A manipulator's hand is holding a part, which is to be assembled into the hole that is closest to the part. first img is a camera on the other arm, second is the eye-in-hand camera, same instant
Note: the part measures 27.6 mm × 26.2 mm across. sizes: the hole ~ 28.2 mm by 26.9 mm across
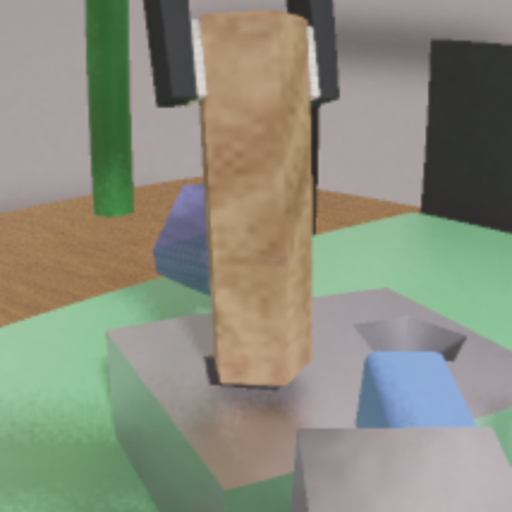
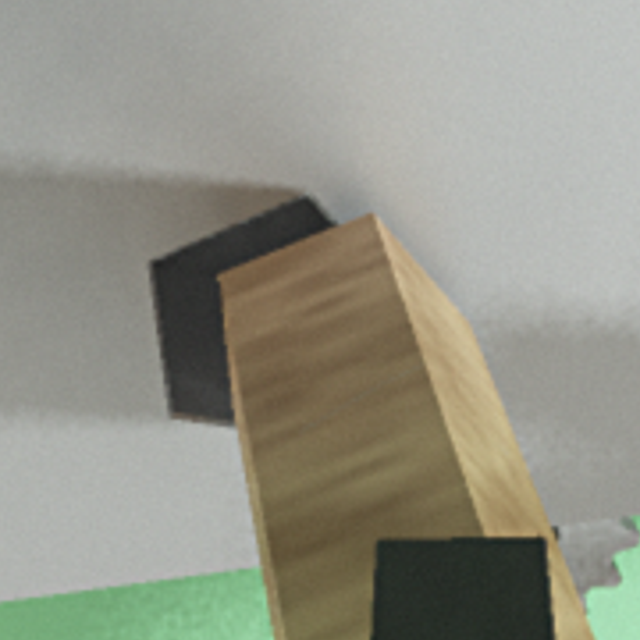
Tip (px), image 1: (260, 367)
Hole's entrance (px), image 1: (250, 367)
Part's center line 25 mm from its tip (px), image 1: (257, 279)
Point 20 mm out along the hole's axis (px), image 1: (251, 300)
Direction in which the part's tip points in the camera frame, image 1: [0.05, 0.88, 0.47]
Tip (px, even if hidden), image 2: (335, 334)
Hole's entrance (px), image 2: (275, 329)
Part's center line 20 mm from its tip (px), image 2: (362, 431)
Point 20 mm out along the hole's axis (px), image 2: (303, 418)
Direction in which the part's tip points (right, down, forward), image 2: [-0.19, -0.65, 0.74]
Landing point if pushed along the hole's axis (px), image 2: (331, 322)
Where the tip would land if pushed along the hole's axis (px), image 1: (259, 376)
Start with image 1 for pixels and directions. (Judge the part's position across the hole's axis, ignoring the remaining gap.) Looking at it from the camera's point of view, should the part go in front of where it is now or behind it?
behind
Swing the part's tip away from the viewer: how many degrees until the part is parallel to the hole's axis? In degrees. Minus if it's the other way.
0.6
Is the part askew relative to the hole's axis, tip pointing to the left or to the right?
Right
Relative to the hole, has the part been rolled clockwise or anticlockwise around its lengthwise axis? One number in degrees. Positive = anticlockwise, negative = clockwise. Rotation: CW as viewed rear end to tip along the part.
0.0
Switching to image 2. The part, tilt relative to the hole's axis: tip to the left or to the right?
Right
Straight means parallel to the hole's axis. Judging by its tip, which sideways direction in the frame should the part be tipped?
Left
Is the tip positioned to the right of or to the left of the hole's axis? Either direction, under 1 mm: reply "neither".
Right
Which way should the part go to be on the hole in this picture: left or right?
left
